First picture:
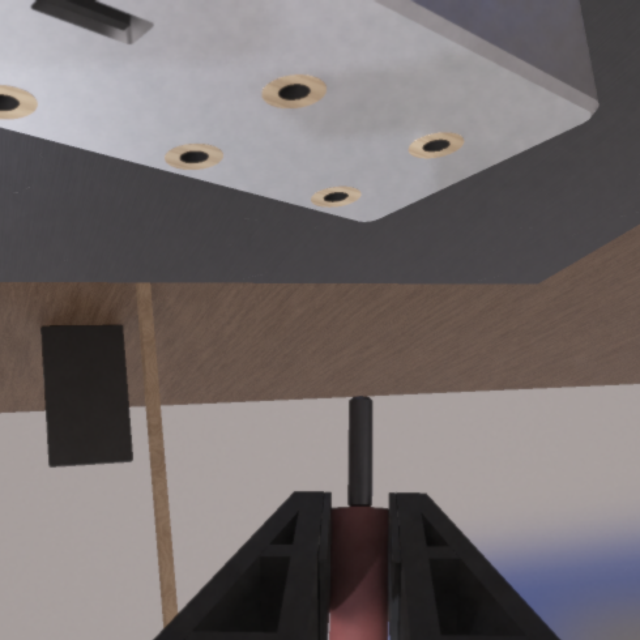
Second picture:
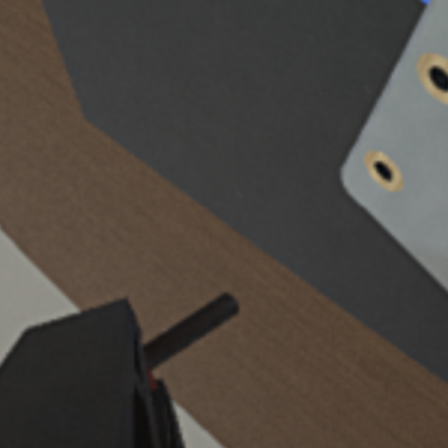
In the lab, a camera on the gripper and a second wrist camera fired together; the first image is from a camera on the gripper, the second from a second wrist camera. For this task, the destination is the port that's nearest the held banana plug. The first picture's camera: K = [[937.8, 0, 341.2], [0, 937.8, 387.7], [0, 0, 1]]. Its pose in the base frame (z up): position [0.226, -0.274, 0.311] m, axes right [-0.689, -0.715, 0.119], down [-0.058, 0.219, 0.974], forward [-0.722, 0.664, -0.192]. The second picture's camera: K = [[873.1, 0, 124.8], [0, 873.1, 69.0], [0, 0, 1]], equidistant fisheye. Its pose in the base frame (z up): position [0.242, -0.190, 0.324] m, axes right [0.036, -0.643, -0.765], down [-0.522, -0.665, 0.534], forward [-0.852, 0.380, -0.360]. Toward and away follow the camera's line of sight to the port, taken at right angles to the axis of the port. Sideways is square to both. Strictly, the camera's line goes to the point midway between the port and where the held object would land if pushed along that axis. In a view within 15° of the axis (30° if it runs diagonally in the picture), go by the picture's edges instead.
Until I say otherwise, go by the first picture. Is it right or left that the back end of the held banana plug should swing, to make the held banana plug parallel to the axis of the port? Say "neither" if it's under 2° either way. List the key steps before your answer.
Leading end at (361, 397)
30 mm back along its center line: (359, 585)
If it were straight, that would be at (384, 584)
The difference has a component of 25.2 px left
At about 6.36 px/mm, that's 25.2 / 6.36 = 4.0 mm
Its back end leans asin(4.0 / 30) = 8° that way, so its leading end points right
So: Right
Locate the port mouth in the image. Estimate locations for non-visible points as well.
(335, 196)
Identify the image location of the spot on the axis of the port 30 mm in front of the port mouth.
(357, 368)
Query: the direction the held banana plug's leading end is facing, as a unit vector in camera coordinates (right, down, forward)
[0.01, -0.98, 0.19]
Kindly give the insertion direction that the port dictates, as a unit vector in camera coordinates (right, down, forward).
[-0.12, -0.97, 0.19]
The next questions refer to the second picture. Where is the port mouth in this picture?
(383, 171)
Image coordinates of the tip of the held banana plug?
(233, 301)
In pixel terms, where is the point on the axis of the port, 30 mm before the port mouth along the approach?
(258, 283)
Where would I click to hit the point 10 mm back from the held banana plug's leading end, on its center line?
(181, 335)
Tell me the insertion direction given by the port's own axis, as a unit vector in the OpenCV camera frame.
[0.76, -0.53, 0.36]
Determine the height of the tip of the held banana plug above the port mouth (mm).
34.7
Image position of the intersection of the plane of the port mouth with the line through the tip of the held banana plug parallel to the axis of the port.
(380, 170)
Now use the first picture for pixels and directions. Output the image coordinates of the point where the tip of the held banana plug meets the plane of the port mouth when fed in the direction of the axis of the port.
(335, 198)
